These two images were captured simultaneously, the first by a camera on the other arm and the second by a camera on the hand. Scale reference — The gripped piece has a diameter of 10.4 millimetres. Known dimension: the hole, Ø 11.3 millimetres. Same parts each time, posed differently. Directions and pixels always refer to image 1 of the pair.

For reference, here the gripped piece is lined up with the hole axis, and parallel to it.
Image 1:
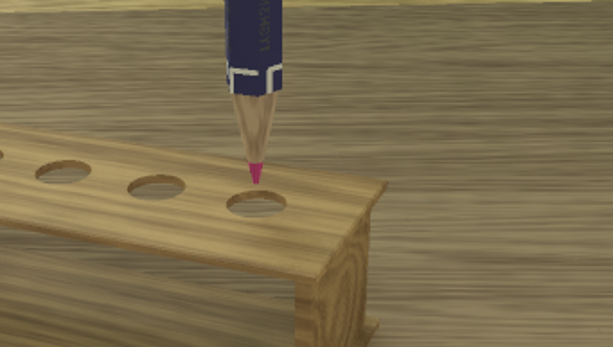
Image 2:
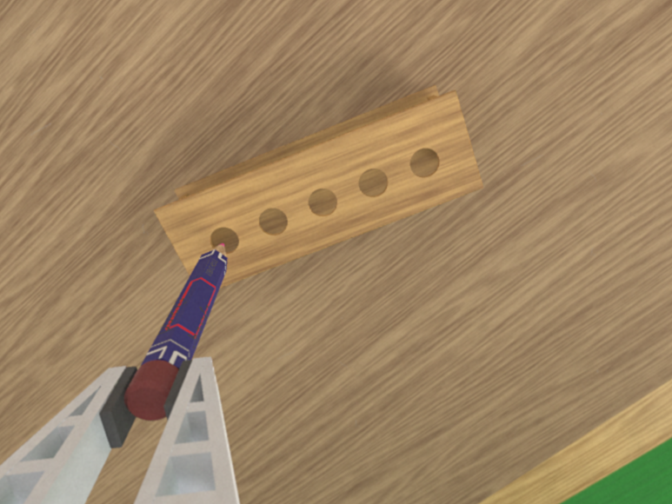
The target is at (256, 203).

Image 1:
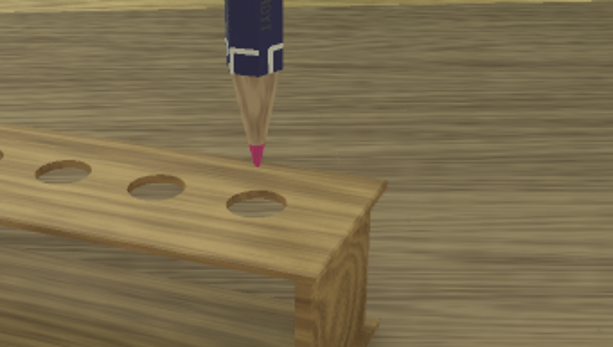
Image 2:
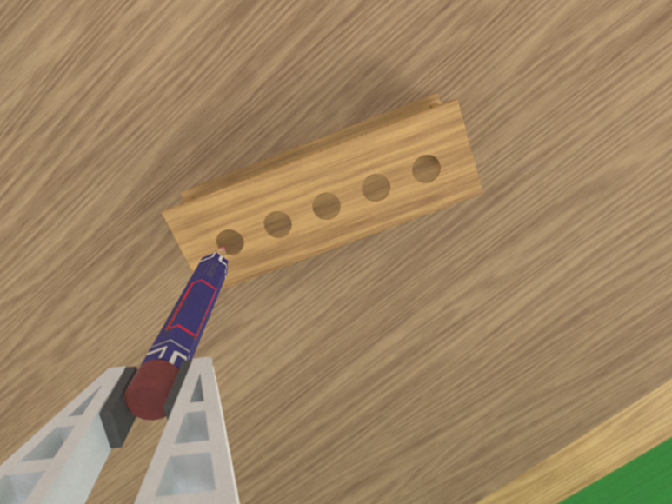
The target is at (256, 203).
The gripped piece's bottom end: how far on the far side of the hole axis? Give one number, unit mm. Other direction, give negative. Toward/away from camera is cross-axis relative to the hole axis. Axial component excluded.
-1.4
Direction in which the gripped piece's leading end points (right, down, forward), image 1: [0.06, 0.79, 0.62]

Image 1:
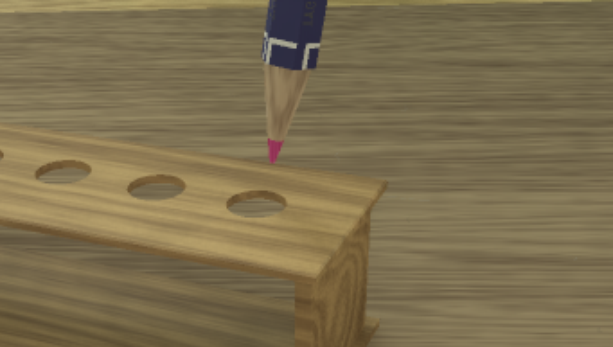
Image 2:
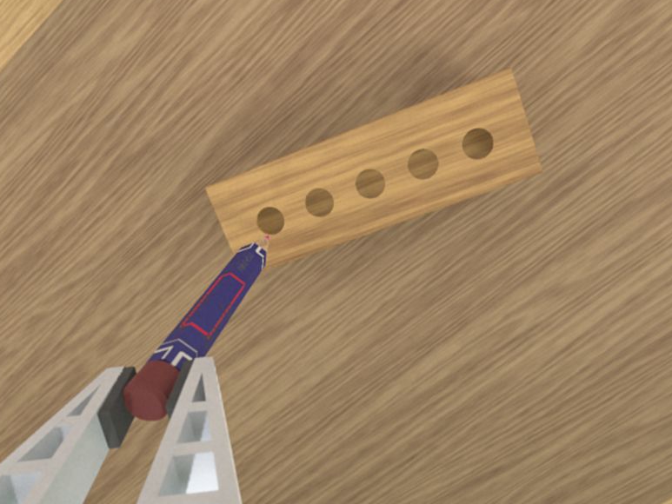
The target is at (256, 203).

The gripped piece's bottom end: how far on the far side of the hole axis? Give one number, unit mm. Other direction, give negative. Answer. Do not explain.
3.9
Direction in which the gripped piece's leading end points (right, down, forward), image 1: [-0.12, 0.84, 0.53]

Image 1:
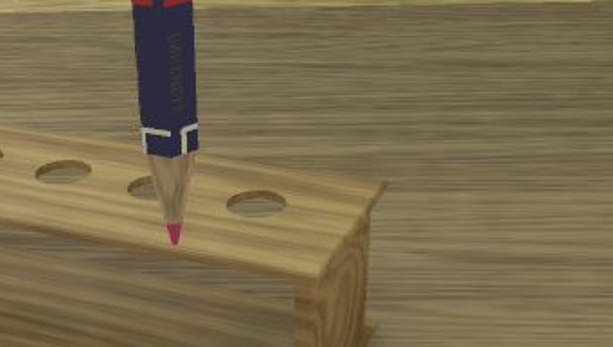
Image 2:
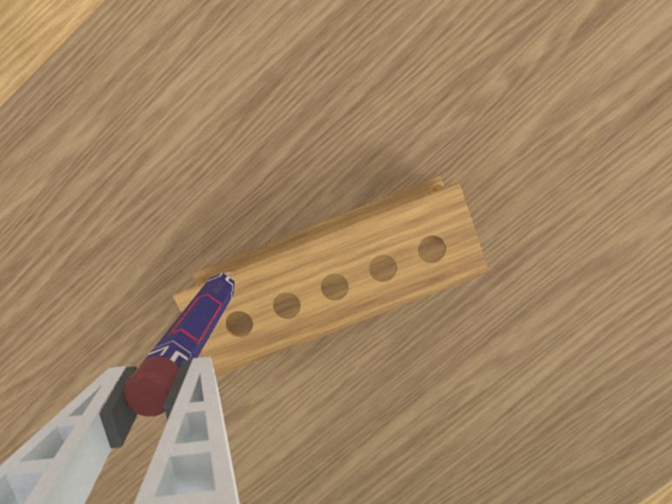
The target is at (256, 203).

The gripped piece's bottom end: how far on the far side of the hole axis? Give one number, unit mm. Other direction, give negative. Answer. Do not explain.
-16.6
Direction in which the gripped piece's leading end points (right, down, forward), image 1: [0.04, 0.79, 0.62]

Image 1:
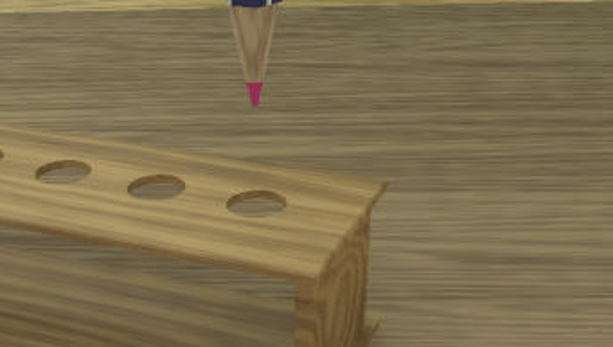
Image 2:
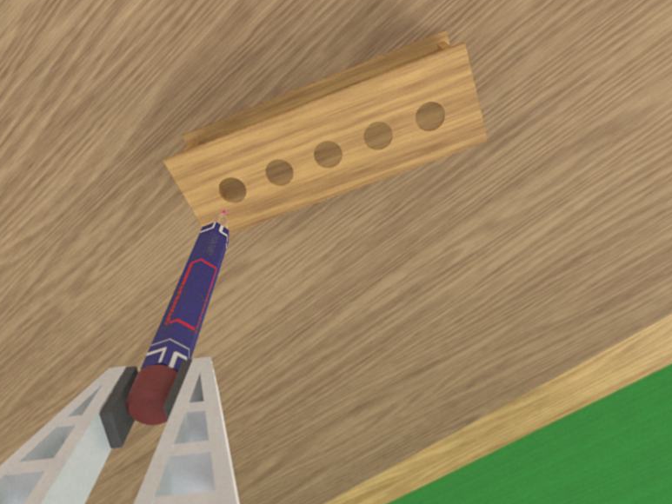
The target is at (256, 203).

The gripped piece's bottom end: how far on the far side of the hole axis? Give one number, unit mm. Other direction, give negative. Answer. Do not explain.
0.0
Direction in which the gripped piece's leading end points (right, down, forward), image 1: [0.05, 0.79, 0.61]

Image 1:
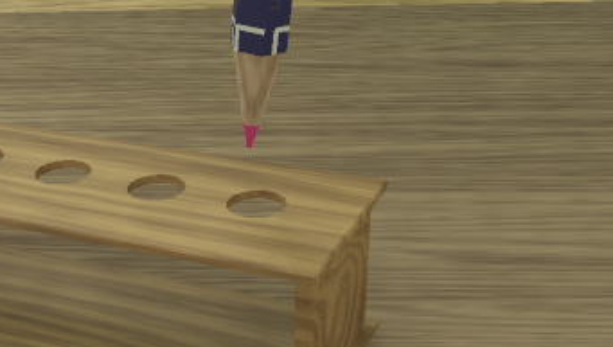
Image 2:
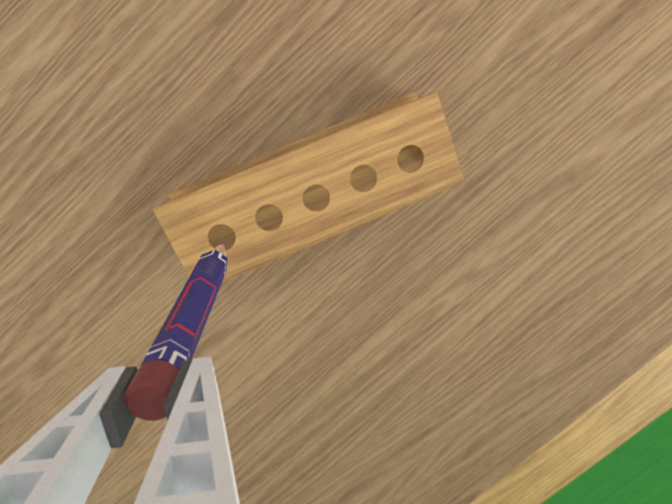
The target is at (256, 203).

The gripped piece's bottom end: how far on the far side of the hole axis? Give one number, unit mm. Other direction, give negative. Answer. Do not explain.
0.9
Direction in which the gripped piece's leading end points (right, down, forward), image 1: [-0.06, 0.79, 0.61]
